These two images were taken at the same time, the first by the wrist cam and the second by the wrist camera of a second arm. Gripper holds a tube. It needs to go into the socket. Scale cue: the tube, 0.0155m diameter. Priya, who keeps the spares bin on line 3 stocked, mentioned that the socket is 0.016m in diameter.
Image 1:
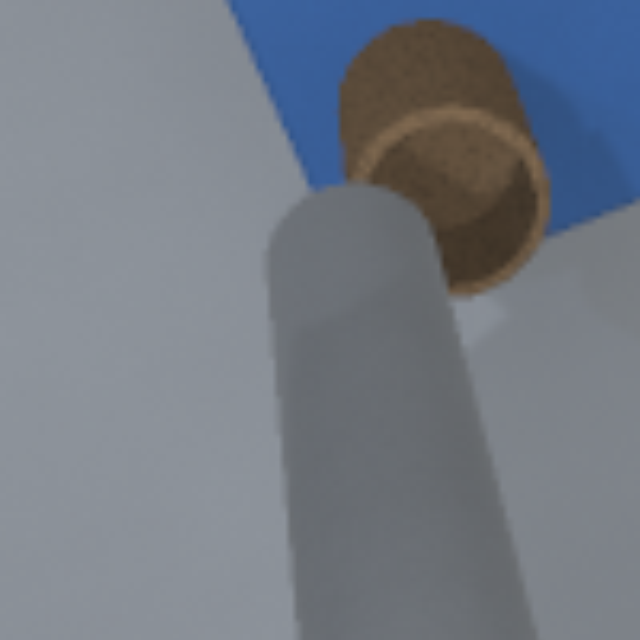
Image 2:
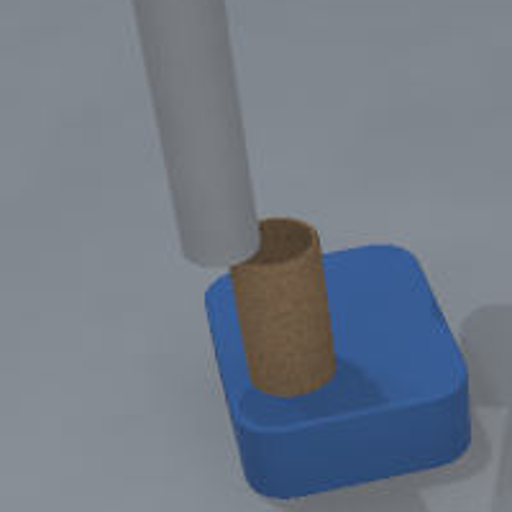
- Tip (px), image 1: [352, 262]
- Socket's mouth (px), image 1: [450, 205]
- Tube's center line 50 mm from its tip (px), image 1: [401, 548]
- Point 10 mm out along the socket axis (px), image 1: [459, 243]
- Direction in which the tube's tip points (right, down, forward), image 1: [-0.19, -0.35, 0.92]
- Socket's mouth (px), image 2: [272, 241]
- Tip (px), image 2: [220, 244]
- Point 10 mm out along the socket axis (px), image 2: [264, 196]
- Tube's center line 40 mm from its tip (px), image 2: [187, 53]
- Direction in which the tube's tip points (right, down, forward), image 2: [0.03, 0.68, 0.73]
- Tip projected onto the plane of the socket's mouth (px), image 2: [222, 252]
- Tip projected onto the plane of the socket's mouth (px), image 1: [351, 254]
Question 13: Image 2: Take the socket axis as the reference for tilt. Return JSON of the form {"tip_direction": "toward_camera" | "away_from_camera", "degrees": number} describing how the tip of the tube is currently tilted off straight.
{"tip_direction": "away_from_camera", "degrees": 4}
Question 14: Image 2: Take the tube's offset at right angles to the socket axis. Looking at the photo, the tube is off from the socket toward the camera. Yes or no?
Yes
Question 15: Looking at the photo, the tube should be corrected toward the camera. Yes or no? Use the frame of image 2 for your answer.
No
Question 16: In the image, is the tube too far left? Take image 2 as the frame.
Yes
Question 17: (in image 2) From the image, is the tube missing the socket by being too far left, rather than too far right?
Yes
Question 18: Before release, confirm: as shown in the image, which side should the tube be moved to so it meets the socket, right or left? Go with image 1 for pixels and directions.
Right
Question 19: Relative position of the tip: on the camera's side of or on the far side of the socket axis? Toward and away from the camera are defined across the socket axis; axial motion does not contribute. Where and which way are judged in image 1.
Far side
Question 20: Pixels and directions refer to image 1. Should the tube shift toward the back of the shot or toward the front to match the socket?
Toward the front
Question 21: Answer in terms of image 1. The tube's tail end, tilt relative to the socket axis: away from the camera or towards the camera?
Away
